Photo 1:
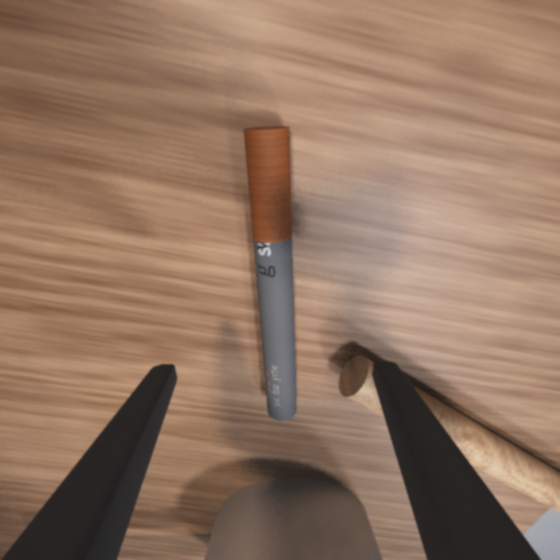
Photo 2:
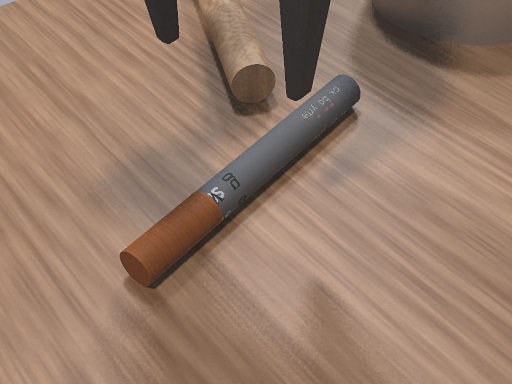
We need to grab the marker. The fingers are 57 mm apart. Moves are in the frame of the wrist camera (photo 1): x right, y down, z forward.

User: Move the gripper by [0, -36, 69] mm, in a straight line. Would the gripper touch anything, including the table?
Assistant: Yes

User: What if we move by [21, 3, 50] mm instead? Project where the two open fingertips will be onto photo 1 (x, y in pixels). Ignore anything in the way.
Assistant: [258, 348] and [388, 345]

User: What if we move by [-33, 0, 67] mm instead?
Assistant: [151, 334] and [267, 332]

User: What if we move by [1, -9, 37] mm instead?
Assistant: [207, 324] and [349, 322]

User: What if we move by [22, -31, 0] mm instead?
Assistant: [253, 266] and [450, 262]

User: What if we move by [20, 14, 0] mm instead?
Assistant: [244, 418] and [441, 416]

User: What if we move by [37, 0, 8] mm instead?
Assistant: [301, 365] and [484, 362]
